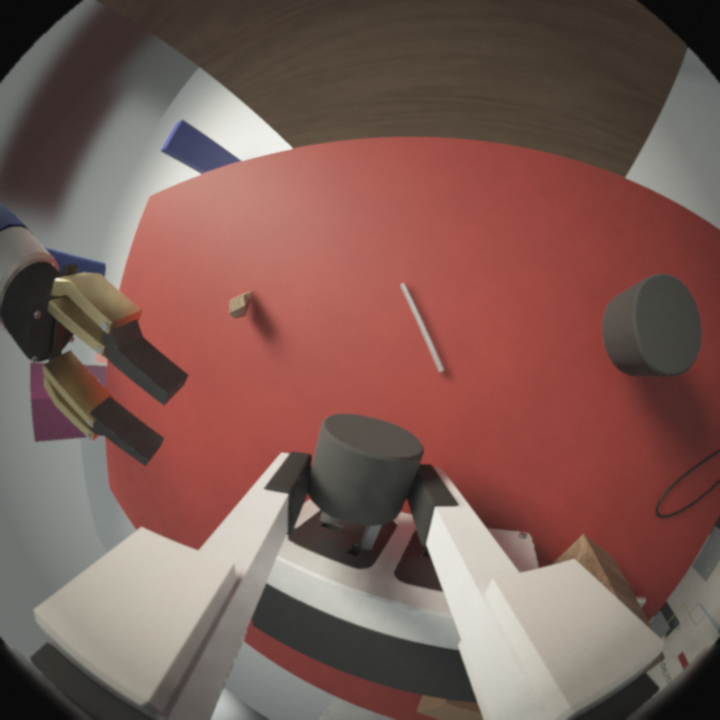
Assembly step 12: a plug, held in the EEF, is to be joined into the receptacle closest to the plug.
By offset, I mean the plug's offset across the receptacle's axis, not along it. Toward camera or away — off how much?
1.8 mm toward the camera.
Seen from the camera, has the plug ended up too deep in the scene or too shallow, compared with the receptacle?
Too shallow
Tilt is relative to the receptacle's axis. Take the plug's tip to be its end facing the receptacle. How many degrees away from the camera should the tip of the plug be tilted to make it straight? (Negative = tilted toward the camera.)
-7.4°
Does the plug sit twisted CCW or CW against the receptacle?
It sits twisted 23.1° CCW.
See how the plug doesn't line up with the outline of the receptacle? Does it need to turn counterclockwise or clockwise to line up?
clockwise
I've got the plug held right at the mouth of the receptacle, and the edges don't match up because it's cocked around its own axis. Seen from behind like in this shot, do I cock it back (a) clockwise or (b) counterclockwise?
a
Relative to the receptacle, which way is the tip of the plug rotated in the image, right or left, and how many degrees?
Left, 8.6 degrees
